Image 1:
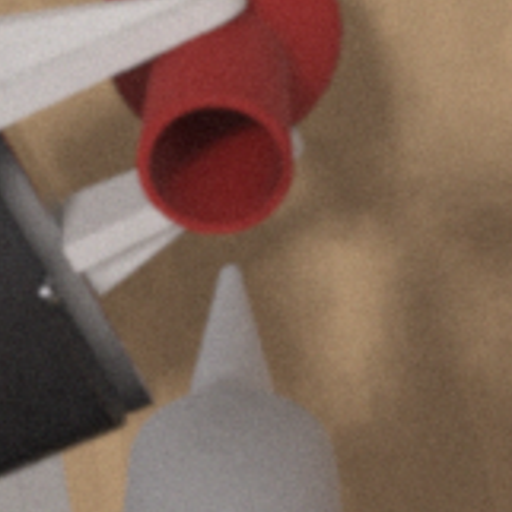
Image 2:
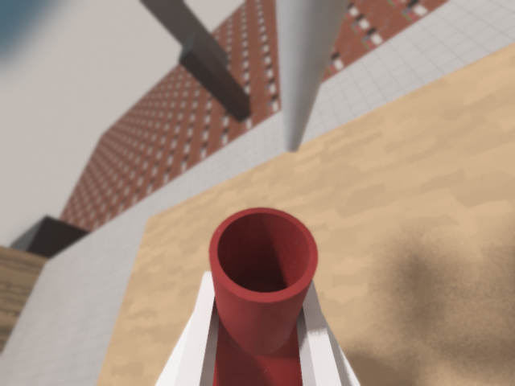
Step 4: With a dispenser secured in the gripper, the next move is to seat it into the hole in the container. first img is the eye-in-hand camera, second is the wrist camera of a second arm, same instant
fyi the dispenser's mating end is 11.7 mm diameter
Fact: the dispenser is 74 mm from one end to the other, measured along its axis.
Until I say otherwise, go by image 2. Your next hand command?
It's lined up and straight, so guide it straight in.
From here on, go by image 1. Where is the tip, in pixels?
[230, 273]
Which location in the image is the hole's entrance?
[215, 167]
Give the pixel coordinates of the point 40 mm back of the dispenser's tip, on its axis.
[232, 503]
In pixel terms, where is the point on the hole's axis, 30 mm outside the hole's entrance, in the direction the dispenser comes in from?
[210, 286]
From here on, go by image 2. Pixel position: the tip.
[291, 147]
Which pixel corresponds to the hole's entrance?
[263, 247]
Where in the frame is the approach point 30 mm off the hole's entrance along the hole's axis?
[277, 117]
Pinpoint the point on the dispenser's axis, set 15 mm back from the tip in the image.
[307, 33]
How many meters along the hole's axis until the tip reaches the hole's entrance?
0.0244 m
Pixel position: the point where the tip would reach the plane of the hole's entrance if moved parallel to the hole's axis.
[276, 242]
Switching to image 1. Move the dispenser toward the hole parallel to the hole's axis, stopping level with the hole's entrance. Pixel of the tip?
[231, 179]
